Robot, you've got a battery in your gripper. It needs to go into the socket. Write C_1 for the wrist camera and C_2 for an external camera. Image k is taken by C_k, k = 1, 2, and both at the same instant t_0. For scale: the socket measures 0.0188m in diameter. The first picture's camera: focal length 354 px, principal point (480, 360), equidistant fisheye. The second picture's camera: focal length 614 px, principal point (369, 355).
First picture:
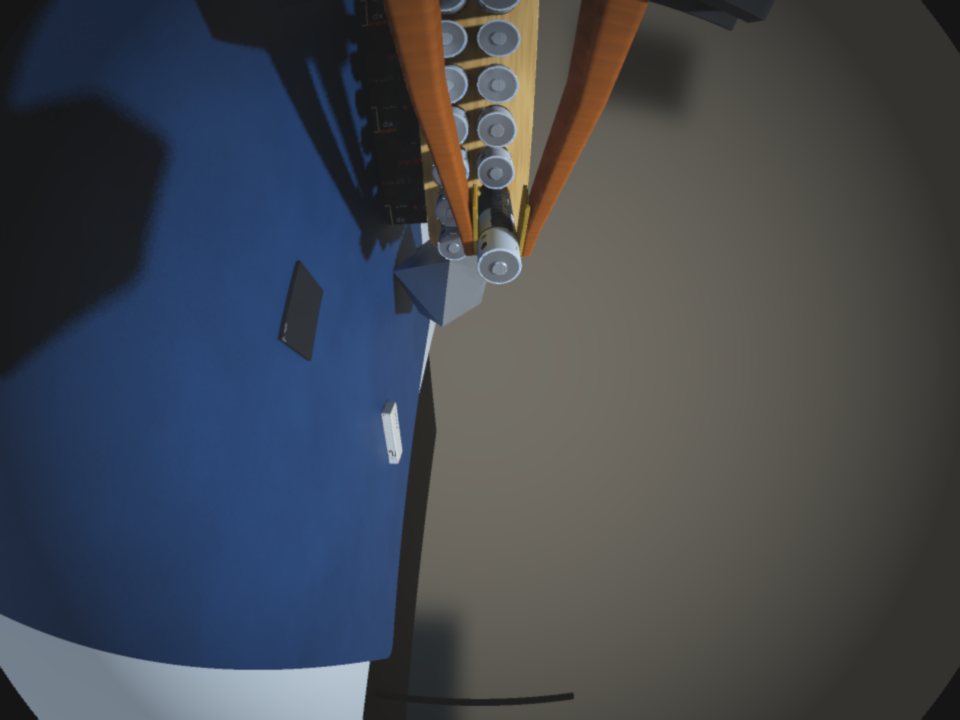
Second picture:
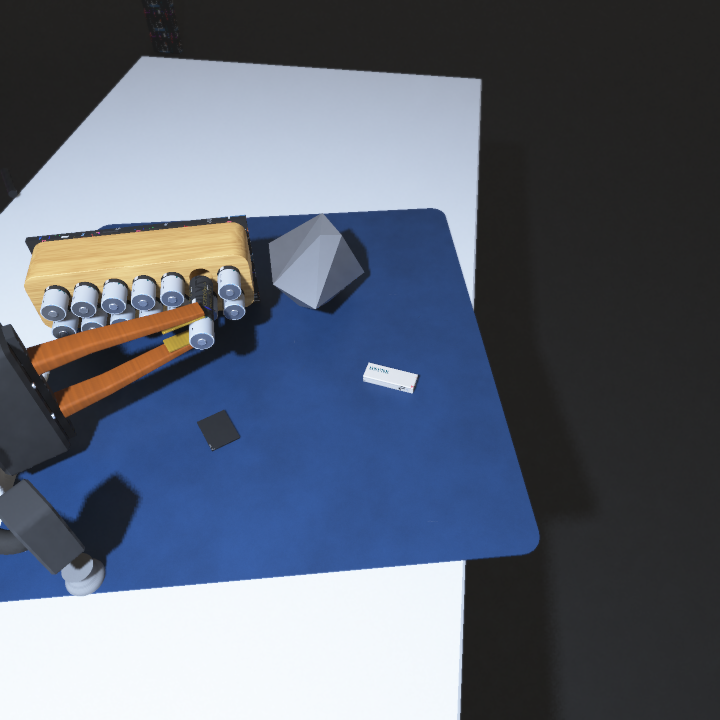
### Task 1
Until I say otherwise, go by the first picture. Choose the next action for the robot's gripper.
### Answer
It's lined up and straight, so slide it straight in.
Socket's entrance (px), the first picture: (493, 195)
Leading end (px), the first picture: (494, 201)
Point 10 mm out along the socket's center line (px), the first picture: (494, 202)
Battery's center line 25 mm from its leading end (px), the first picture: (496, 221)
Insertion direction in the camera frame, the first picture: [0.00, -0.77, 0.63]
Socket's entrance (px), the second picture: (201, 277)
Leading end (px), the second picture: (201, 283)
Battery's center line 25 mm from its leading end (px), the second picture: (201, 304)
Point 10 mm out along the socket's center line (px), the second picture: (201, 285)
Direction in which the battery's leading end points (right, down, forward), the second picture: [-0.18, -0.74, 0.65]
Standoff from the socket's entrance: 8.0 mm
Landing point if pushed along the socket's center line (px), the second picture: (201, 277)
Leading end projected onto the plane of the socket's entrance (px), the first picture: (493, 195)
